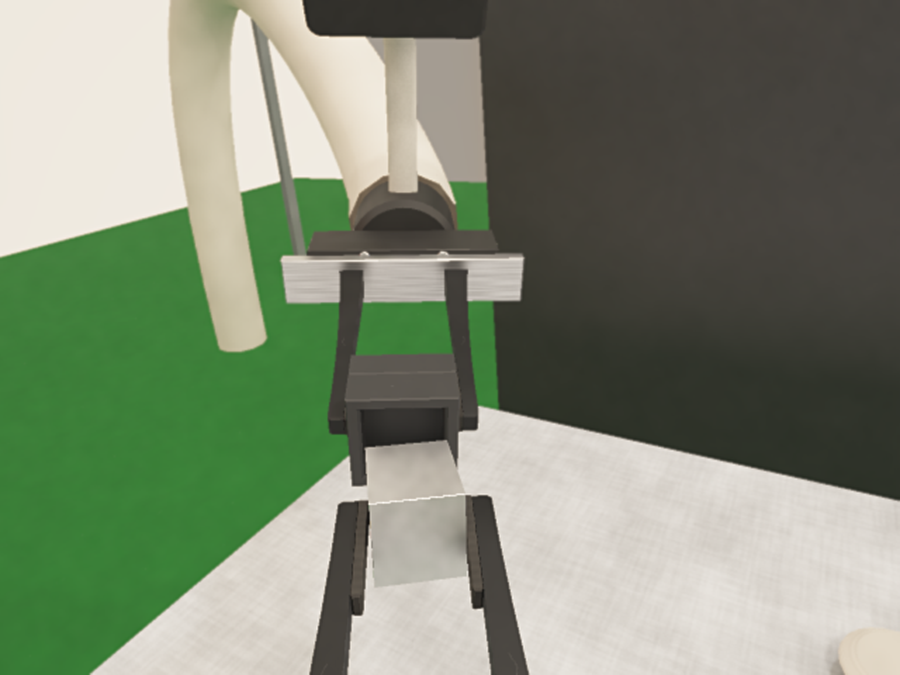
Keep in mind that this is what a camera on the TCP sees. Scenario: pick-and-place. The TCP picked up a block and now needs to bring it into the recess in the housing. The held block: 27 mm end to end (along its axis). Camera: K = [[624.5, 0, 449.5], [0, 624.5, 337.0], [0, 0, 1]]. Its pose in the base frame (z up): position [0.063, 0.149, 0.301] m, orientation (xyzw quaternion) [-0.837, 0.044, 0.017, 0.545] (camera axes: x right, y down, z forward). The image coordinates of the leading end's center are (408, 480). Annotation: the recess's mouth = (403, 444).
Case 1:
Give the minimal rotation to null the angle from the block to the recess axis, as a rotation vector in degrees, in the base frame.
[13, 1, -6]
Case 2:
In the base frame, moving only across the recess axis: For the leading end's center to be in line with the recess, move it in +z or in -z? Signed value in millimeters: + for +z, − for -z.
+1.9
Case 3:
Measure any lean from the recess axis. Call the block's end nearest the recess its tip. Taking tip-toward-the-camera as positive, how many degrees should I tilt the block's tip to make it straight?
14 degrees
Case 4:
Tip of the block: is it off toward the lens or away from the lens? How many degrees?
Away from the lens, 14°
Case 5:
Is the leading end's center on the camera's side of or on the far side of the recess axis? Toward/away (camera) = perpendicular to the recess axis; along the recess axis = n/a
Far side
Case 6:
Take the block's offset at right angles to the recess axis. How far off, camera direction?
1.8 mm too far from the camera.
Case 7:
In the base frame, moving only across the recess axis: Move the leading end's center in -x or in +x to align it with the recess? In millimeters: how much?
-x, 1.0 mm
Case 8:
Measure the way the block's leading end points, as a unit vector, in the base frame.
[-0.11, 0.99, -0.13]
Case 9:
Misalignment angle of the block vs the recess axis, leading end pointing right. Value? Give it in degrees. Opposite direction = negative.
-5
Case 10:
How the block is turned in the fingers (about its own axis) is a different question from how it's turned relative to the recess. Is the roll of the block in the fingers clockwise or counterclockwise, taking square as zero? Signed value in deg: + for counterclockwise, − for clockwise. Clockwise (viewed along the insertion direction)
+1
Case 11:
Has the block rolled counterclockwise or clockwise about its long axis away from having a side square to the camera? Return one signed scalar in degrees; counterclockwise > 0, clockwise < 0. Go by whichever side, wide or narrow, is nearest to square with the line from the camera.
-7
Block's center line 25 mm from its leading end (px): (418, 535)
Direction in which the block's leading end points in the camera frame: [-0.15, -0.27, 0.95]
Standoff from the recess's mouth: 12.6 mm
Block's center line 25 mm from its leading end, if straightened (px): (408, 557)
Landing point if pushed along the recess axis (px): (408, 449)
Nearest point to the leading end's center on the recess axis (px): (403, 475)
